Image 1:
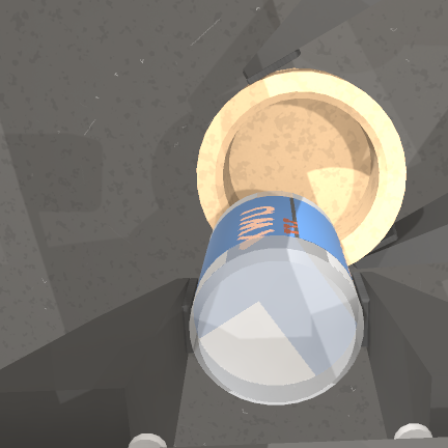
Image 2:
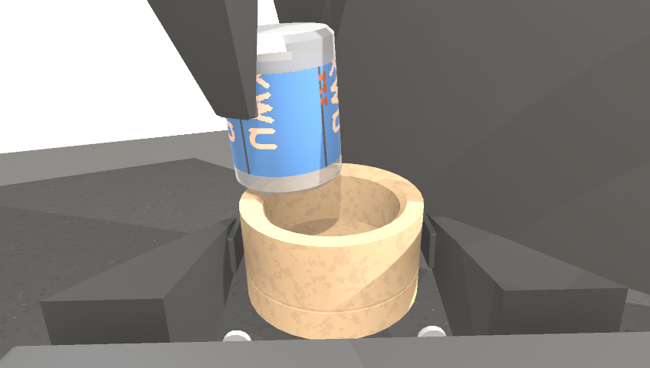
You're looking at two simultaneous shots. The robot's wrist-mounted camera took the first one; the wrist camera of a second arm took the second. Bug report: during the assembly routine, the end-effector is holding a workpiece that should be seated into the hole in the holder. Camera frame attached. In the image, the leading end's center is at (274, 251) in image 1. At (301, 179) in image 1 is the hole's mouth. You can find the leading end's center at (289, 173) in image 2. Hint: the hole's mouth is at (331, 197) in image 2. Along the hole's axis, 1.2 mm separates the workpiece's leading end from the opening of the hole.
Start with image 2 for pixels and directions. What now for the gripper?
Swing the workpiece's back end 3° to the right, pivoting on its leading end. Shift the workpiece 13.5 mm to the right and 17.5 mm toward the viewer. Then slide it straight in.
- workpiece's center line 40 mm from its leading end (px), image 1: (276, 315)
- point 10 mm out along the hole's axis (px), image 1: (301, 187)
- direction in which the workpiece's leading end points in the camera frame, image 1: [-0.02, -0.30, 0.95]
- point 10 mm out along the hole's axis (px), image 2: (330, 168)
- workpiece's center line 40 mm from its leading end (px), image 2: (276, 57)
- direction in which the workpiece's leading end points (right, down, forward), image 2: [0.07, 0.90, 0.43]
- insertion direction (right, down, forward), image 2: [0.02, 0.91, 0.42]
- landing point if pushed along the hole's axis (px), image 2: (290, 176)
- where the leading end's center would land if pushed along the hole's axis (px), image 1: (274, 250)
